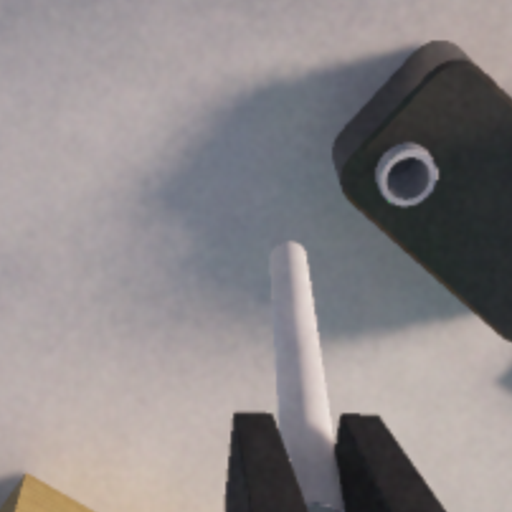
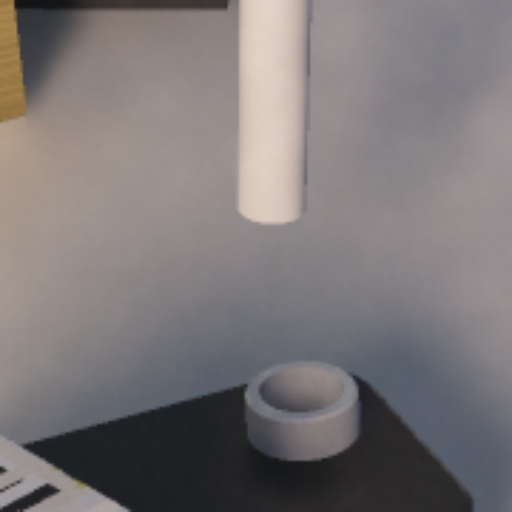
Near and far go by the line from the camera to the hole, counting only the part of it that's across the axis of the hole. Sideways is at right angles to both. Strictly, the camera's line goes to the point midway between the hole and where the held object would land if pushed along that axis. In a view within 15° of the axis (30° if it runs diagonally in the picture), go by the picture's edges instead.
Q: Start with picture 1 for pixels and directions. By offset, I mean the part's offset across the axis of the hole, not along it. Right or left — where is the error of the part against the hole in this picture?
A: Left
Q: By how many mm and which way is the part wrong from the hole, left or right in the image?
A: 31 mm left
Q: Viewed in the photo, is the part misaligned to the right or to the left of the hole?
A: Left
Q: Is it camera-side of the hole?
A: No.
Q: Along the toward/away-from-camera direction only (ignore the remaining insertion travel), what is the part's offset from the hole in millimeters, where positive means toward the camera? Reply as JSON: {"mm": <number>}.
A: {"mm": -6}
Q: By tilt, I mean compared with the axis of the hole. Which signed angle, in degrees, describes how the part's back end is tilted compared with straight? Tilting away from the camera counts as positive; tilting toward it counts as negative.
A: -3.7°
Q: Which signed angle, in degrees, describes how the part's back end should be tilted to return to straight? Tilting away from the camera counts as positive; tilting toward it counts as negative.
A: +3.7°
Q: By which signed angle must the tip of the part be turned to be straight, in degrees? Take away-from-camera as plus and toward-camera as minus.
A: -3.7°
